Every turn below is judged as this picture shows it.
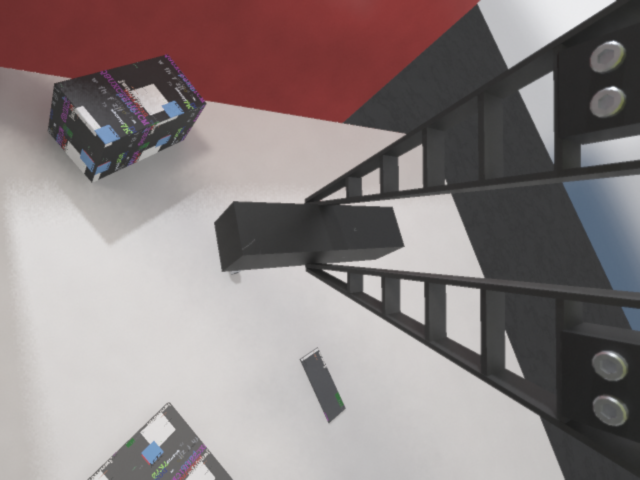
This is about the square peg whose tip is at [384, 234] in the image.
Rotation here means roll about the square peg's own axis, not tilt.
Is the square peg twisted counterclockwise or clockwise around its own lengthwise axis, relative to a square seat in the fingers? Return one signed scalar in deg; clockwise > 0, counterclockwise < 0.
-21

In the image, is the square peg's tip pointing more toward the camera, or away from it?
away
